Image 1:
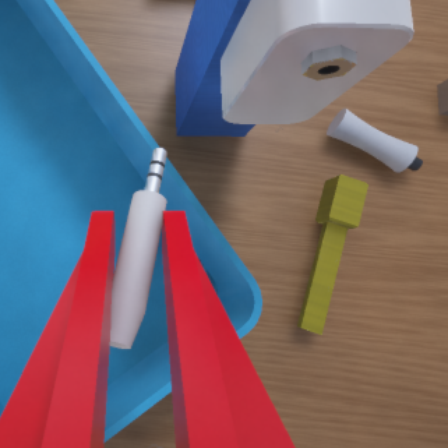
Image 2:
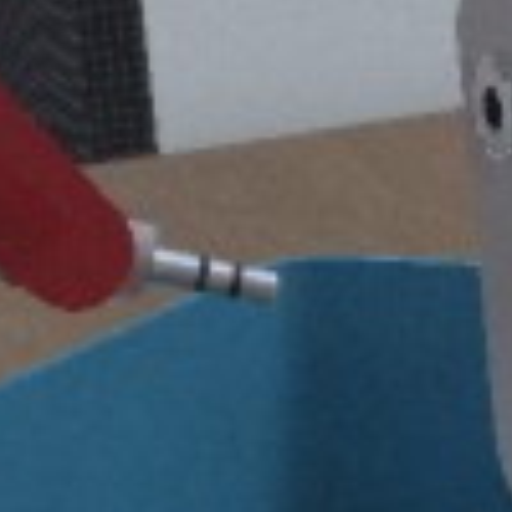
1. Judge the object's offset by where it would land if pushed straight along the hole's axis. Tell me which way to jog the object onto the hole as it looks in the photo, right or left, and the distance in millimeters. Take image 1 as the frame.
Right, 37.1 millimeters
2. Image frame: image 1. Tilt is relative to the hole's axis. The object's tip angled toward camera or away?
away
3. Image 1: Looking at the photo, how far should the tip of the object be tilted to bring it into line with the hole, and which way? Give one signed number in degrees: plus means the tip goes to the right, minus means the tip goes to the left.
-7°
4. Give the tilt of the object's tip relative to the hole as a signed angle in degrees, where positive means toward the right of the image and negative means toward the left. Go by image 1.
+7°
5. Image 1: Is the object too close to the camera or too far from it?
Too far
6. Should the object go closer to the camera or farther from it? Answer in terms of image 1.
Closer
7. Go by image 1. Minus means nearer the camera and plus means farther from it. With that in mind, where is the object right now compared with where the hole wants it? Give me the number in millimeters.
+11.5 mm
